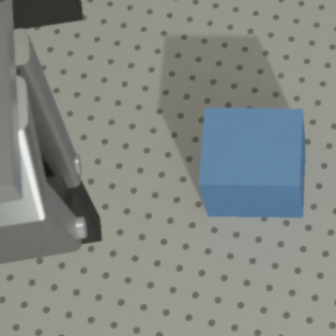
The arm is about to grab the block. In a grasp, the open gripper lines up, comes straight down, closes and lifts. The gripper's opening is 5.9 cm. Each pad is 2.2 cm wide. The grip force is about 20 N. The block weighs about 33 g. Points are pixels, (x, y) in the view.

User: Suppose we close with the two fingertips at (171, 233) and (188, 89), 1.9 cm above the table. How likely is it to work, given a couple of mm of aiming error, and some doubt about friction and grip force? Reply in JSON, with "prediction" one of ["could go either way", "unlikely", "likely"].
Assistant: {"prediction": "could go either way"}
